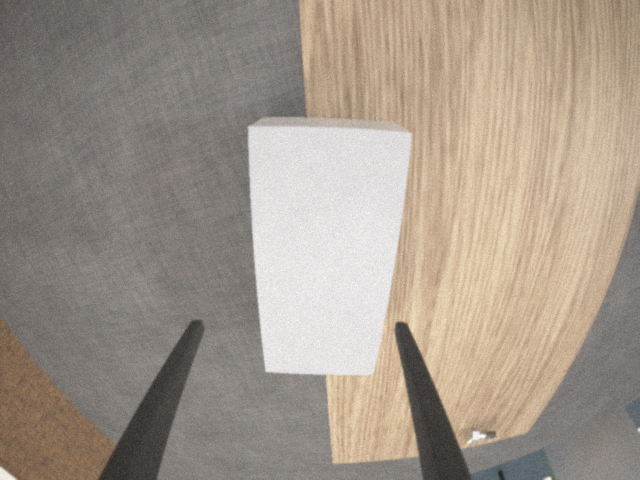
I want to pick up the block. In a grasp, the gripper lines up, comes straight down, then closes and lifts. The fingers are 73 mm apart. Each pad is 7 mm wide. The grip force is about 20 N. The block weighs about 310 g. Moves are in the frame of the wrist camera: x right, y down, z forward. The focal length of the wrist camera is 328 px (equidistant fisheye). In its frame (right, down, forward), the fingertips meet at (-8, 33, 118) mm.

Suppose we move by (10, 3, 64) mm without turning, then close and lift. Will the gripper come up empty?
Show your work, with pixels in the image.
Open fingertips: (259, 303) and (387, 303)
Their height above the table: 21 mm
Way in: clear.
The fingers overlap it by 18 mm from their tips.
Width at the pads: 64 mm
Once gripped, the pads press on it head-on.
Weight: about 310 g
Center of mass: (324, 258), 29 mm horizontally from the middle of where it's gripped
The pads can hold that.
Answer: No.

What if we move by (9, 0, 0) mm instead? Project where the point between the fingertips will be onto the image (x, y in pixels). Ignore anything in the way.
(320, 328)

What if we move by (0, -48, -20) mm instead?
(291, 188)
